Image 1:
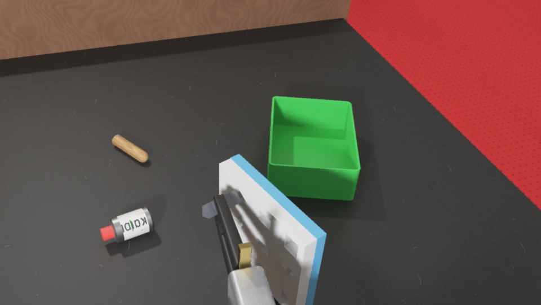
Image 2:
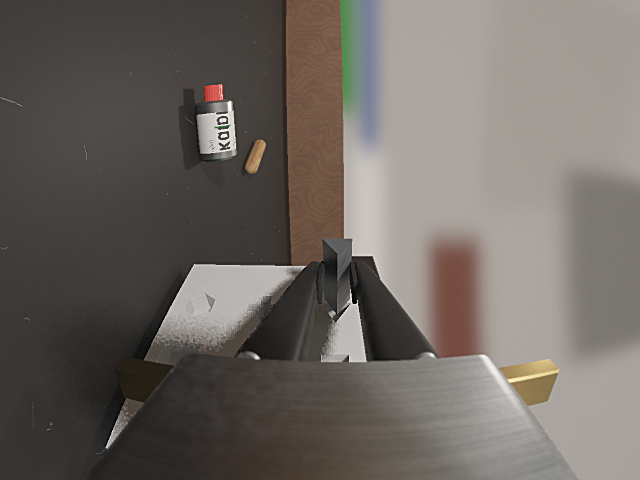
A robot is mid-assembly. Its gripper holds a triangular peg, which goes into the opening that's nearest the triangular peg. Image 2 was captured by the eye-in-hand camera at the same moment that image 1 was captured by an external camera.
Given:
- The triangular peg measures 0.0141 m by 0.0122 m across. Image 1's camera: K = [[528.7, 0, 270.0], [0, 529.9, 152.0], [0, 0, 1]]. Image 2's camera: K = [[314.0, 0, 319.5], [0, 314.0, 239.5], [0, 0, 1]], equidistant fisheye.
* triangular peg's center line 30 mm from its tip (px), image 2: (337, 259)
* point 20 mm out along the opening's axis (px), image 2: (335, 281)
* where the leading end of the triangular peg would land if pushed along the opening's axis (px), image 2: (337, 308)
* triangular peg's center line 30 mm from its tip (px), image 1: (212, 209)

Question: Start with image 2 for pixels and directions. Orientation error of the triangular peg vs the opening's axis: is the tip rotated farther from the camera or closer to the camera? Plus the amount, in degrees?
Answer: 0 degrees

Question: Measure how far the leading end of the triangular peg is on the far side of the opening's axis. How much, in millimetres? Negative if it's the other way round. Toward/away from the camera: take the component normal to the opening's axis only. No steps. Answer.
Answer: 0

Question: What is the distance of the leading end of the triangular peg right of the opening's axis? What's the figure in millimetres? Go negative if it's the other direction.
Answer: 1
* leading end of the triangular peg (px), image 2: (337, 303)
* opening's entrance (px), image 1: (240, 196)
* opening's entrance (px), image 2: (335, 309)
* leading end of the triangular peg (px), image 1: (237, 197)
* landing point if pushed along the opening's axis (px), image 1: (240, 195)
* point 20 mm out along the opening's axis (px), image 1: (224, 204)

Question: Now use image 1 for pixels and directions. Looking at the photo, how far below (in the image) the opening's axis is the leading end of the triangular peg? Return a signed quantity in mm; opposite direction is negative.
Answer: -1

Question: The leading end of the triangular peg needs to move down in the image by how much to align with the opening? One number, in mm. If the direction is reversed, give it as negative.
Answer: 1
